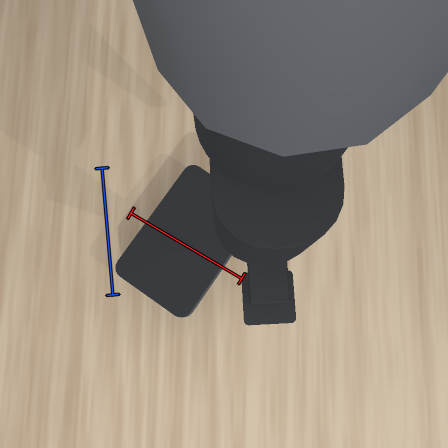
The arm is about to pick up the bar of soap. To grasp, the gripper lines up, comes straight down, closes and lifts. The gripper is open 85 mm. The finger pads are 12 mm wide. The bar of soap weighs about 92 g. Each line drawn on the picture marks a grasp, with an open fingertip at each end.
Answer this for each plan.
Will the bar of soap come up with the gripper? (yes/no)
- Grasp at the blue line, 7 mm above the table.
no
